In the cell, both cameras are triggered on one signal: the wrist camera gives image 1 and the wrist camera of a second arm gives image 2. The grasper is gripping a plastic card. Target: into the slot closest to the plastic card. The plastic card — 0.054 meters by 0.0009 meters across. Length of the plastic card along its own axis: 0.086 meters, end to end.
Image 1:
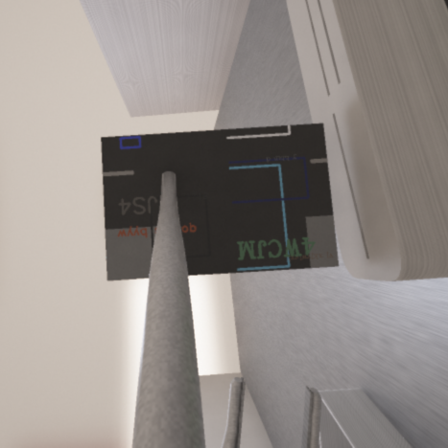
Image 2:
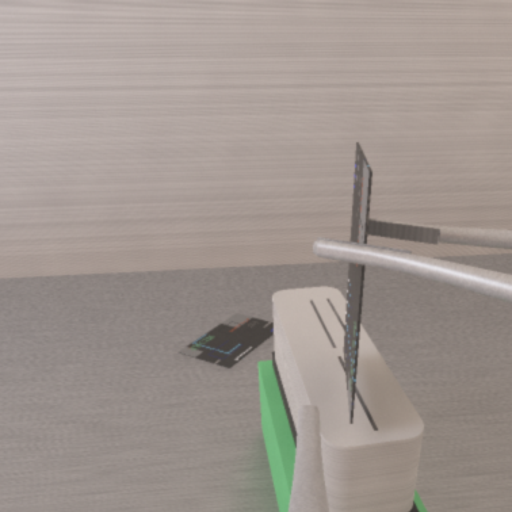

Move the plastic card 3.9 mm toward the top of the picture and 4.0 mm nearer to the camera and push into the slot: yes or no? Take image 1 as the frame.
No. Twist the plastic card 12.4 degrees anticlockwise, as seen from its rear end. Then make that move, and slide it straight in.
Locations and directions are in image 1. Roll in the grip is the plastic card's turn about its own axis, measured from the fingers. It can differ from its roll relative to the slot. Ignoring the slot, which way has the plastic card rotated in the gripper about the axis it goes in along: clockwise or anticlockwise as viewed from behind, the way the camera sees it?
anticlockwise
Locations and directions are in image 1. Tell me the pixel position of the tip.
(330, 193)
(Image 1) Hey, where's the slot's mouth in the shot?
(349, 181)
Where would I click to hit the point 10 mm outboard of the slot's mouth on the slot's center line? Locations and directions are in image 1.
(322, 183)
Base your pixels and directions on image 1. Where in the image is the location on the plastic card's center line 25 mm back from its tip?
(264, 197)
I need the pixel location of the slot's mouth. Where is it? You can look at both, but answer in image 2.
(355, 389)
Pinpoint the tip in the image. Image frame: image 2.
(347, 383)
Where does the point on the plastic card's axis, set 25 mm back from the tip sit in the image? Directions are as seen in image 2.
(351, 327)
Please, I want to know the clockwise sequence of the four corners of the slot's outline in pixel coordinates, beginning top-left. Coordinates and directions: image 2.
(337, 357), (341, 356), (378, 429), (373, 429)
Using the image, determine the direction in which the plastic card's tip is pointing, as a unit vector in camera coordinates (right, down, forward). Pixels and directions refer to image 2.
[-0.02, 0.86, 0.51]
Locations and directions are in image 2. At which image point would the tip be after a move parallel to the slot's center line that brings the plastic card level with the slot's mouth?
(347, 395)
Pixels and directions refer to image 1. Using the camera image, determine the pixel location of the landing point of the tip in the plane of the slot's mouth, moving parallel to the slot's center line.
(345, 192)
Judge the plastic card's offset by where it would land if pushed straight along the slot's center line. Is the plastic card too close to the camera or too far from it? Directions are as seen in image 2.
Too close
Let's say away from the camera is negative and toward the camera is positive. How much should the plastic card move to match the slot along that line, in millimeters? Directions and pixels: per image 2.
-4.3 mm
